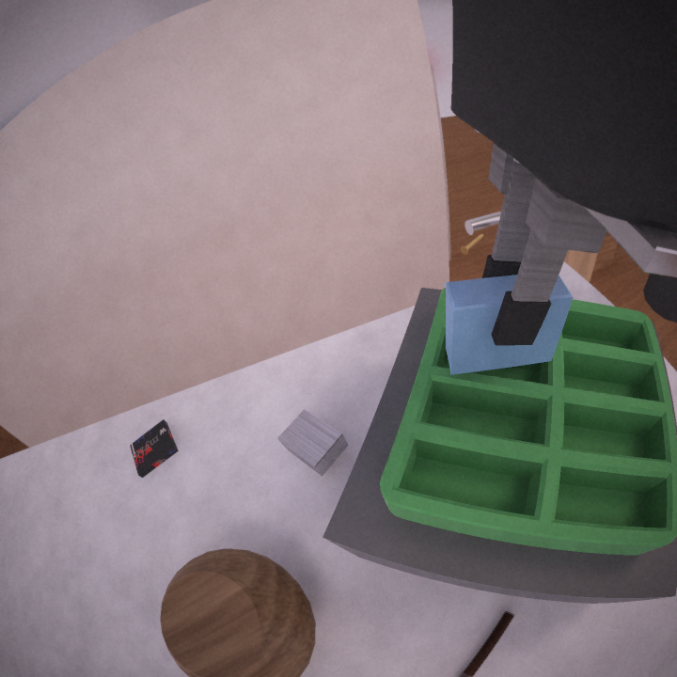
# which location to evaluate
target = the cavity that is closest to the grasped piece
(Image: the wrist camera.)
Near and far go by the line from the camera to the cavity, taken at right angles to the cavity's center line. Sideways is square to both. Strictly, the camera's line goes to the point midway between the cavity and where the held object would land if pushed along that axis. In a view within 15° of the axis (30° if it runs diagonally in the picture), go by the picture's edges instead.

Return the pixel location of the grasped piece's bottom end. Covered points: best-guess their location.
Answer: x=498, y=355

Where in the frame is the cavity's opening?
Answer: x=495, y=354

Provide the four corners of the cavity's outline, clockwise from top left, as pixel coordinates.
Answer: x=445, y=330, x=548, y=345, x=548, y=381, x=436, y=363

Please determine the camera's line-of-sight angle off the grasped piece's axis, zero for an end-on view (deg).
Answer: 40 degrees

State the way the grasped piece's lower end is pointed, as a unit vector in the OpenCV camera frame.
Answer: [0.23, 0.67, 0.71]

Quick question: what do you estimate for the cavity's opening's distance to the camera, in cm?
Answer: 17.3 cm

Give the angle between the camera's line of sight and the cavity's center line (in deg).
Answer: 40 degrees

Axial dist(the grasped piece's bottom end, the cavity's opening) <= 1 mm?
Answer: no

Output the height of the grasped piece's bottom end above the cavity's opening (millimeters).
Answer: 4.3 mm

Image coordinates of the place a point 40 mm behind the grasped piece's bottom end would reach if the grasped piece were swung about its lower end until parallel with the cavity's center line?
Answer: x=509, y=291

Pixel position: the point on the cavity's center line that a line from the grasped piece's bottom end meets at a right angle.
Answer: x=496, y=349

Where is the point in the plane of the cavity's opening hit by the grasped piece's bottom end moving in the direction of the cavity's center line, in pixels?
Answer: x=497, y=360

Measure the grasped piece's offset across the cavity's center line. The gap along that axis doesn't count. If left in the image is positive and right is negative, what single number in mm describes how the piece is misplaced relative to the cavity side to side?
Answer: -1.7 mm

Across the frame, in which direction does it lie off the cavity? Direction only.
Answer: right

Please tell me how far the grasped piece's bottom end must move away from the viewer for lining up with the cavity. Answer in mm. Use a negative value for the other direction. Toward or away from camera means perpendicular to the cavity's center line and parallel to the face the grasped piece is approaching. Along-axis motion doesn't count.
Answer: 3.6

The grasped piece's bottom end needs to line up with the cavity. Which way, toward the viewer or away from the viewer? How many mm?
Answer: away, 3.6 mm

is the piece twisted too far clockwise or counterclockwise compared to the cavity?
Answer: counterclockwise

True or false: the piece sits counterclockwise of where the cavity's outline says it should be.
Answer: True.

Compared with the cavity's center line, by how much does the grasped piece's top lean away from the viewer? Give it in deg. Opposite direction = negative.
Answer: 0
